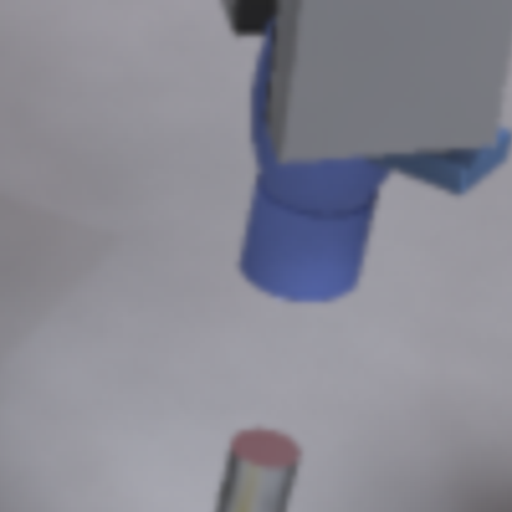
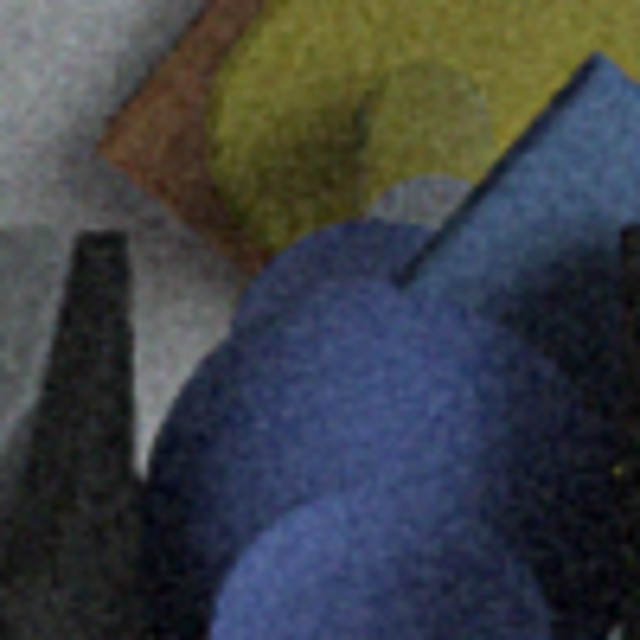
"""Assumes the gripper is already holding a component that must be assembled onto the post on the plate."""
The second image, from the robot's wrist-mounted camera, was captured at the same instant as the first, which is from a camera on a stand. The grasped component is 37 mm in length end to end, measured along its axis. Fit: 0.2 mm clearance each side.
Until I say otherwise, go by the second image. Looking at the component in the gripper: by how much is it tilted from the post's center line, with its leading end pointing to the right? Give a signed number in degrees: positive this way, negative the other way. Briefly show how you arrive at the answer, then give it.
Leading end at [377, 366]
30 mm back along its center line: [380, 590]
If it were straight, that would be at [380, 570]
The difference has a component of 0.1 px to the left
At about 28.4 px/mm, that's 0.1 / 28.4 = 0.0 mm
Its tail end leans asin(0.0 / 30) = 0° that way
Answer: 0
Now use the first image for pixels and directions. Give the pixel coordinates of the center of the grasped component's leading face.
[298, 272]
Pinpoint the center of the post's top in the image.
[266, 448]
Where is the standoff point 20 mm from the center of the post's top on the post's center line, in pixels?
[302, 299]
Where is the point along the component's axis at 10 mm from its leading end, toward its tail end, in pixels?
[315, 194]
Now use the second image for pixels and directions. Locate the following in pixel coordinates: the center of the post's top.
[435, 254]
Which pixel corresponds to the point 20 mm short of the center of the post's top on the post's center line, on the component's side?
[444, 349]
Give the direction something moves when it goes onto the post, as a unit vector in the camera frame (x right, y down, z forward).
[-0.01, -0.28, 0.96]
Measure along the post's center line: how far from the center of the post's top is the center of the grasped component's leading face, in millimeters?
21.7 mm
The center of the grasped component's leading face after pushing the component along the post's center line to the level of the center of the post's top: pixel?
[375, 261]
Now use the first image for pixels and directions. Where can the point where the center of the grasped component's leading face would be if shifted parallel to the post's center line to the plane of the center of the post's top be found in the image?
[258, 433]
